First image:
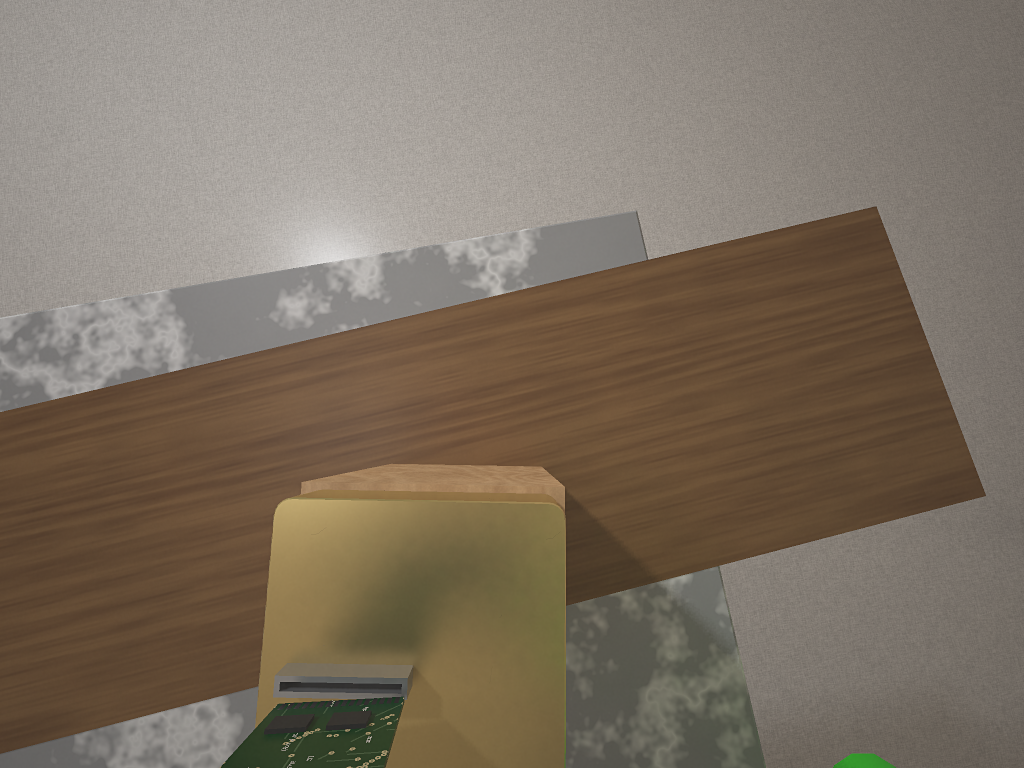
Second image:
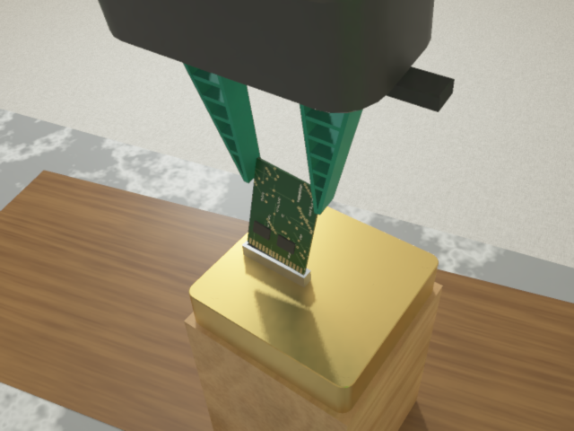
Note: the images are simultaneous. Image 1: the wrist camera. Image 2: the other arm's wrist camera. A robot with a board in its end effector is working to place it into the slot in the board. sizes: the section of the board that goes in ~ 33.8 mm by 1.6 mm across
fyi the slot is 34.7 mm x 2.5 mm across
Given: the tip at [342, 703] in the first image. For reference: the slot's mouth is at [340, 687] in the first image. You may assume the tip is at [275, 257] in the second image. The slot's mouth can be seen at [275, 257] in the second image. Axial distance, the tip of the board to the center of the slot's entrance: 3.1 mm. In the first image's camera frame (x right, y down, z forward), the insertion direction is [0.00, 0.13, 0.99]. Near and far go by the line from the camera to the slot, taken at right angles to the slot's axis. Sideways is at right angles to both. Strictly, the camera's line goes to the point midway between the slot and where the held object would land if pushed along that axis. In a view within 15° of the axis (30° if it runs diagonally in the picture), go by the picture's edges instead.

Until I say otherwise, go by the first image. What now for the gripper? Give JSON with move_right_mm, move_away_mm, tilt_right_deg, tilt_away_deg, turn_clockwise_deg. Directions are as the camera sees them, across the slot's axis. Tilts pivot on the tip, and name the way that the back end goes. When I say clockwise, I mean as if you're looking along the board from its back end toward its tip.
{"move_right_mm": -2.7, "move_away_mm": -0.9, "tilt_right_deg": -1, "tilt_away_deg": 10, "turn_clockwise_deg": 1}
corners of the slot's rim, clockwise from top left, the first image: [279, 681], [401, 684], [401, 693], [279, 691]
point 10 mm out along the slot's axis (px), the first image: [325, 710]
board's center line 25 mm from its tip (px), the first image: [311, 755]
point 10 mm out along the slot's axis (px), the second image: [274, 243]
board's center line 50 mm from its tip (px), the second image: [288, 175]
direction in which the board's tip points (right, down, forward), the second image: [-0.13, 0.75, 0.65]
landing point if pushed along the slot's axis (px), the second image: [275, 261]
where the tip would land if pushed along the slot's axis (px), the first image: [346, 696]
